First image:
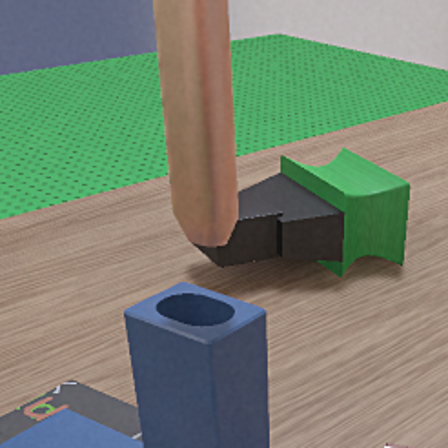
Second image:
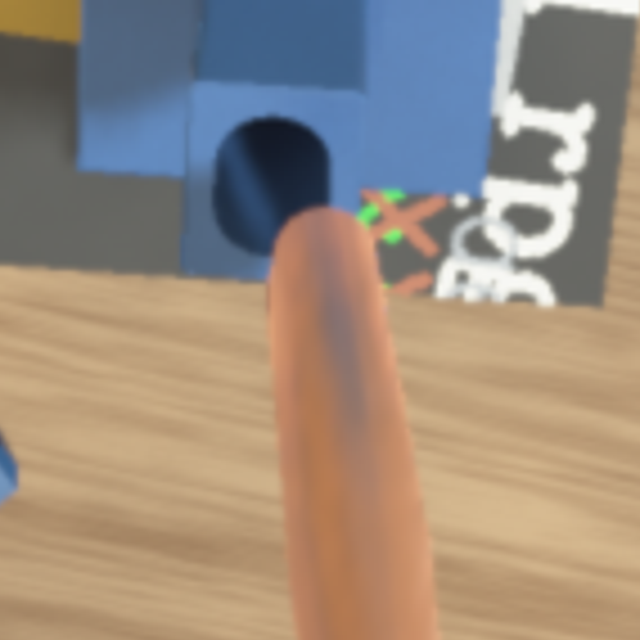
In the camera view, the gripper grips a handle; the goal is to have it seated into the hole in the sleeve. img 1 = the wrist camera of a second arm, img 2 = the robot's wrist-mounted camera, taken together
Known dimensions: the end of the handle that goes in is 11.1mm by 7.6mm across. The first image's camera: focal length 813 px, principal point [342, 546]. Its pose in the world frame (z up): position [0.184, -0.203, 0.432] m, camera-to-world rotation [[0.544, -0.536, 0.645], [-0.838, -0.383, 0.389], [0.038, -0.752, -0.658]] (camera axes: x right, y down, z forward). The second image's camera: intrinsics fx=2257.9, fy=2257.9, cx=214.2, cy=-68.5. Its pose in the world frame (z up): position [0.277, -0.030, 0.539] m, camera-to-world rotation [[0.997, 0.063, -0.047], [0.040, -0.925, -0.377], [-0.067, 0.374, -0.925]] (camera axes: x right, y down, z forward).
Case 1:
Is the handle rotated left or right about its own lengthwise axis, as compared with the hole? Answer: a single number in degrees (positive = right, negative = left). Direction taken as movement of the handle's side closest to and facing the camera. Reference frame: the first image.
-9

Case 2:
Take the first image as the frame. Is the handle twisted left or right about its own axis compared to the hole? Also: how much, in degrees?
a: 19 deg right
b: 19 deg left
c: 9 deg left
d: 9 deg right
c

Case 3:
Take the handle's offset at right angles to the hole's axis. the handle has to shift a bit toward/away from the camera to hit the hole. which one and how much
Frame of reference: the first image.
toward, 2.9 mm

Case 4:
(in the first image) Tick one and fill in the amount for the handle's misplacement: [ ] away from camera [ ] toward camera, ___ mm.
Away from camera, 2.9 mm

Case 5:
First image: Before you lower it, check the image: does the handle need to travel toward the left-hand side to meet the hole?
Yes

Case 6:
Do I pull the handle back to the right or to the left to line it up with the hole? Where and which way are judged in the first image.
left

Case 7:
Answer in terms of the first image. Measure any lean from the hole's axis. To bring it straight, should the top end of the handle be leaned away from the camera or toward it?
Lean it 6 degrees toward the camera.

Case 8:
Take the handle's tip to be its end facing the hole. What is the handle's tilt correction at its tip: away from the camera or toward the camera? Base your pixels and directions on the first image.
The tip needs 6° away from the camera.
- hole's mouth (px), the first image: [195, 309]
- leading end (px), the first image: [207, 241]
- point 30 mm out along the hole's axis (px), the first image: [177, 97]
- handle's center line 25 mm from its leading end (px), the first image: [193, 50]
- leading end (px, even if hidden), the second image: [317, 250]
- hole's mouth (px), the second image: [271, 187]
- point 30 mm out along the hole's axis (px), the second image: [253, 392]
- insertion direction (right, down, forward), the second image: [0.07, -0.37, 0.93]
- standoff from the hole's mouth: 9.6 mm
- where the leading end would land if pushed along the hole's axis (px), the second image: [319, 191]
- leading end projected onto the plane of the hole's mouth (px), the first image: [211, 300]

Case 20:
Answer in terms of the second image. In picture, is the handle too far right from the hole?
Yes

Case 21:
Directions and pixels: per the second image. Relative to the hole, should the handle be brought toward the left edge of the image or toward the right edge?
It should be brought toward the left edge.

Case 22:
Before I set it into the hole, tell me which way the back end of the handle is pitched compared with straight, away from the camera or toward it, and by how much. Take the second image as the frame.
Toward the camera by 4°
